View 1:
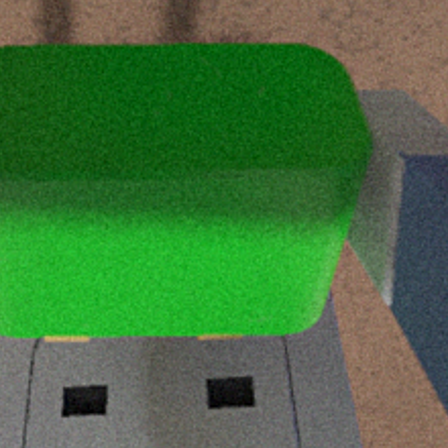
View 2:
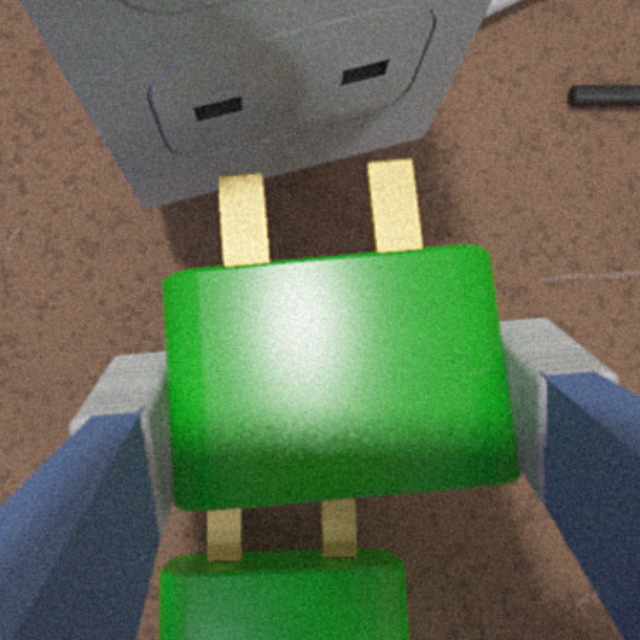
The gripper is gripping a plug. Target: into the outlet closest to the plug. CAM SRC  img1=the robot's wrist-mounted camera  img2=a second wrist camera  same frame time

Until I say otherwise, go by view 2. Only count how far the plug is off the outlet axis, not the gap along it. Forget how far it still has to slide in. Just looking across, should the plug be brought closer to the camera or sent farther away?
closer
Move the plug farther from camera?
No
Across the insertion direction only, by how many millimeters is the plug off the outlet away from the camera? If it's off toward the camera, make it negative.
+4.7 mm
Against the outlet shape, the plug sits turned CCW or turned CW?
CCW
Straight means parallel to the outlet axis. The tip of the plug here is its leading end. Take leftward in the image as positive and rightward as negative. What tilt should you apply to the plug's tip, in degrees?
11°
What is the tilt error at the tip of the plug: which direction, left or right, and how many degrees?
Right, 11°
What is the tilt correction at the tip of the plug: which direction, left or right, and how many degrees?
Left, 11°
